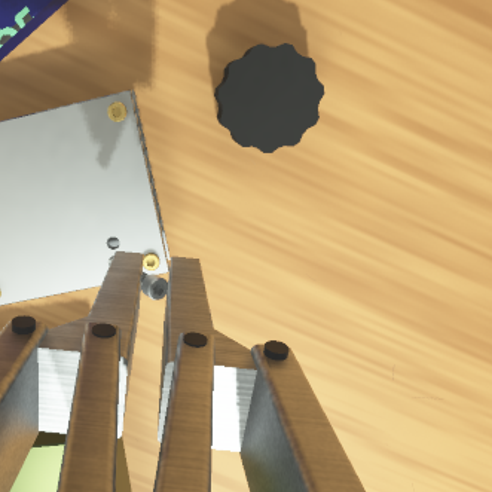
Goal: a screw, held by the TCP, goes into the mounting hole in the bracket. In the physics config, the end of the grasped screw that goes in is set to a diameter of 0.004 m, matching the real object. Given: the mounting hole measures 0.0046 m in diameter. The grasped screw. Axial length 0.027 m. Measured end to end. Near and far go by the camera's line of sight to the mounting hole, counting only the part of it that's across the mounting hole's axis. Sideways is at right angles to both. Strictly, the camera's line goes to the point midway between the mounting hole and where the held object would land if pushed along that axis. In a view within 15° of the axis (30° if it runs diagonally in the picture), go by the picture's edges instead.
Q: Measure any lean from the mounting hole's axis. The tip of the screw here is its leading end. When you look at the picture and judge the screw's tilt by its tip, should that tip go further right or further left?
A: The tip should go further right.
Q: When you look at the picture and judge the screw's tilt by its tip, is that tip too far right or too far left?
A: The tip is too far left.
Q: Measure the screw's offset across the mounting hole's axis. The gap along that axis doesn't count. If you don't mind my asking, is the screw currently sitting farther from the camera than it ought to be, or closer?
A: closer
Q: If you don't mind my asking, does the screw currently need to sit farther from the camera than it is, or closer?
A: farther
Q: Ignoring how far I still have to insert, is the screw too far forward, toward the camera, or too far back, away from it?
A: It's too far forward.
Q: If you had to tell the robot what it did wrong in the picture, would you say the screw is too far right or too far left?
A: I'd say it's too far right.
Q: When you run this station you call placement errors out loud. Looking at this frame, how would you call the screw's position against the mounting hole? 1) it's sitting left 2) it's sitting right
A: 2
